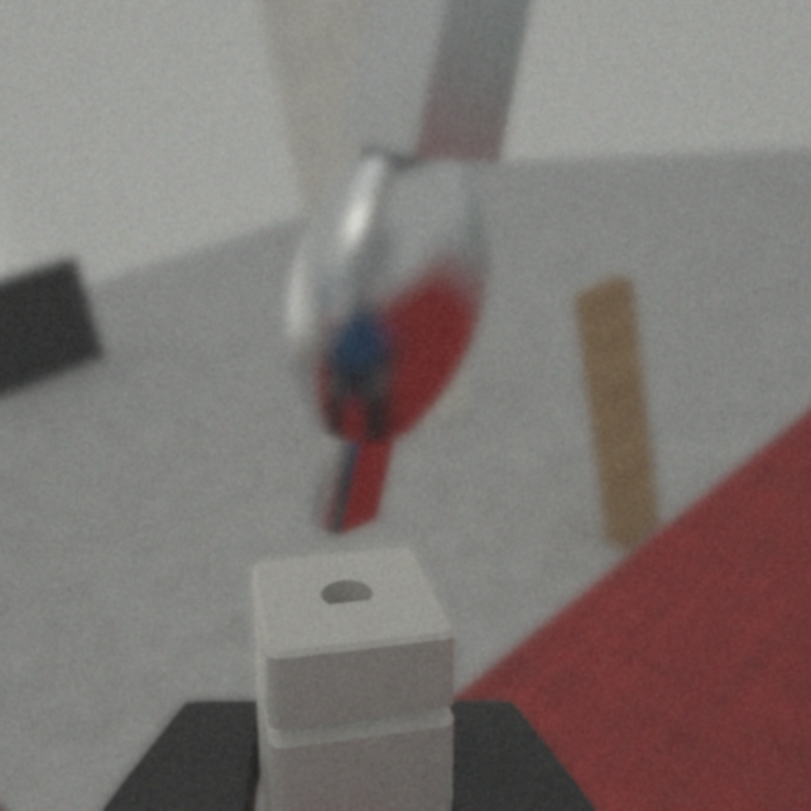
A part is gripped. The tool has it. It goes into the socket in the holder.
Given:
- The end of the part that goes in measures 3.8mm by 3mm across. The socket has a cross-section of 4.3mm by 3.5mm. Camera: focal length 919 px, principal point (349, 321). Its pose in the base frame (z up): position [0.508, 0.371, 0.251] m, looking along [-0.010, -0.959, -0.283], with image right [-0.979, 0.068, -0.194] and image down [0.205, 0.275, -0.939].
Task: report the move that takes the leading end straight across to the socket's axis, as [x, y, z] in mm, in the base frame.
[-1.4, -25.3, -1.2]
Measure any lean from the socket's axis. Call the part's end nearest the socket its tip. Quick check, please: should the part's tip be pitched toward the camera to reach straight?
Yes
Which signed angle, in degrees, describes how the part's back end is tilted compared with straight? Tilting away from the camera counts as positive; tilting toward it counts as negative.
-2°
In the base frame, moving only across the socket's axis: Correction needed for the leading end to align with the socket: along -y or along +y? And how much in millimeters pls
-y, 25 mm
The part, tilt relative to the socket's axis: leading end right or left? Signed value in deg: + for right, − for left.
-12
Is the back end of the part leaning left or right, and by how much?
Right, 12°
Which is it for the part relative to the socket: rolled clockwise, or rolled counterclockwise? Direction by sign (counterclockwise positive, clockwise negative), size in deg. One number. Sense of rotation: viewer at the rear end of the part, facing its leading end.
41
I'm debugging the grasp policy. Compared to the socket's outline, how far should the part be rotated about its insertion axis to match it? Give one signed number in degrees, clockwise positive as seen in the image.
41°
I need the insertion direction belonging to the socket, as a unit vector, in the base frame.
[0.19, 0.04, -0.98]
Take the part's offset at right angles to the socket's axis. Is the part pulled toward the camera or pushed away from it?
pulled
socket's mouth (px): (346, 593)
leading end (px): (343, 519)
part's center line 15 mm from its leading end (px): (404, 235)
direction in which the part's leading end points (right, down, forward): [-0.19, 0.94, 0.27]
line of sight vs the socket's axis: 60 degrees
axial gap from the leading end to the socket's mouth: 19 mm
